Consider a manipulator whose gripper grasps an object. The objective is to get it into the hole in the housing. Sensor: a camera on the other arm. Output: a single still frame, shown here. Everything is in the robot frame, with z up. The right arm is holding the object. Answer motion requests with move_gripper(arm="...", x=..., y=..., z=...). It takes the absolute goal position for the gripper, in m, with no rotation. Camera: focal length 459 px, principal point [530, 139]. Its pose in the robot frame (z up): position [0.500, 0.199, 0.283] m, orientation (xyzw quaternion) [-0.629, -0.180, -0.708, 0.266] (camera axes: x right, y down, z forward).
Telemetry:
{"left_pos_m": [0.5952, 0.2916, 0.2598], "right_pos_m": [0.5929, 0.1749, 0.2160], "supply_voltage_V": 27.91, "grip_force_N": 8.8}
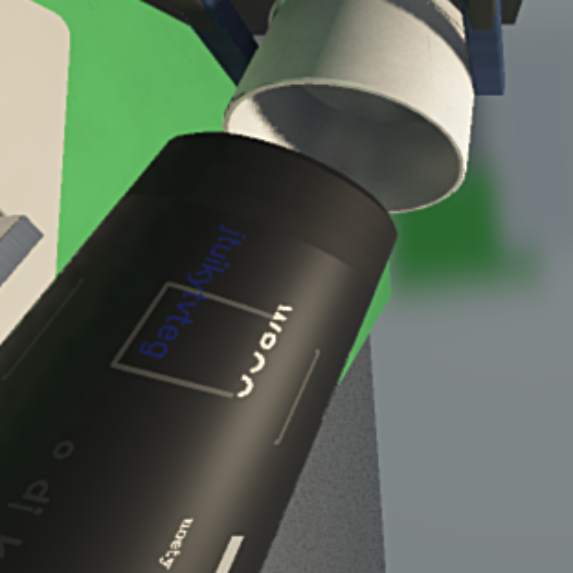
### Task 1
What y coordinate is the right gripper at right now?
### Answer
0.1749 m
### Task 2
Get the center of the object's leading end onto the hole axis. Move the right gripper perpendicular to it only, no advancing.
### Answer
move_gripper(arm="right", x=0.5971, y=0.1736, z=0.2243)
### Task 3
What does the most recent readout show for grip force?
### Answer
8.8 N
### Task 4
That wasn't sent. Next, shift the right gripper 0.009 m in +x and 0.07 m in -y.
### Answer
move_gripper(arm="right", x=0.6019, y=0.1049, z=0.2160)
